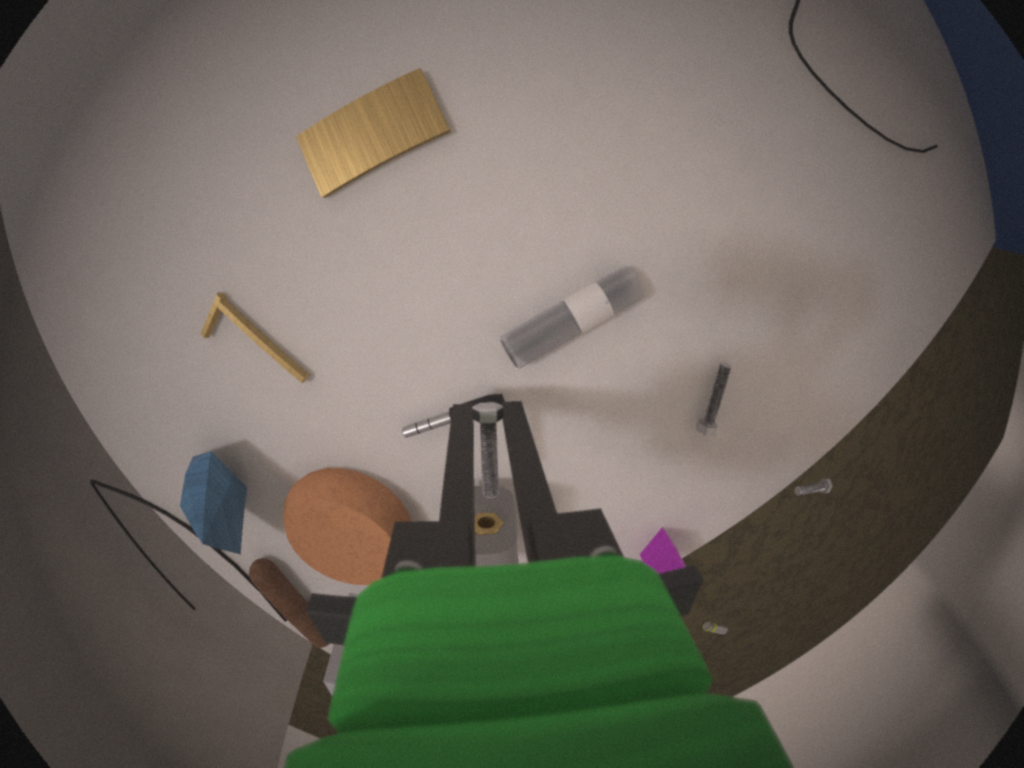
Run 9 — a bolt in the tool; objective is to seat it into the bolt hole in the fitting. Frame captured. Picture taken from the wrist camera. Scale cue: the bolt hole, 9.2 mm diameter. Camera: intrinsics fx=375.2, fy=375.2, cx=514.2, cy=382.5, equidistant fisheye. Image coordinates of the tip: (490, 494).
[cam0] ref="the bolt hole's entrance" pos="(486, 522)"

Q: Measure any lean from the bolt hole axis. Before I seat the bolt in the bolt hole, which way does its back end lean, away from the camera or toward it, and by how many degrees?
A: Away from the camera, by 11 degrees.
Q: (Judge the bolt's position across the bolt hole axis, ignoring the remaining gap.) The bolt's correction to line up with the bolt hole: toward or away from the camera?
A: Toward
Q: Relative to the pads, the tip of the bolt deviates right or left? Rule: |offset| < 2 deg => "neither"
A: neither
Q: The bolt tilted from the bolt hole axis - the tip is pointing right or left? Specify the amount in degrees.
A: left, 1 deg
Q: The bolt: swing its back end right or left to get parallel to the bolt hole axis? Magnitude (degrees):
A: left, 1 deg
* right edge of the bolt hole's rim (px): (495, 521)
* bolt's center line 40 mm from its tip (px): (487, 415)
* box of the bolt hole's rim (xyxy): [477, 516, 495, 528]
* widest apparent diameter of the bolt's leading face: 16 px
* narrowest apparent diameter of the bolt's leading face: 7 px
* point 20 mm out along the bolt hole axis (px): (483, 492)
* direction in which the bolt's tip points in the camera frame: [0.01, 0.98, 0.20]
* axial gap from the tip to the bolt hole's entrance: 16.8 mm
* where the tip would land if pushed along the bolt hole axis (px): (492, 519)
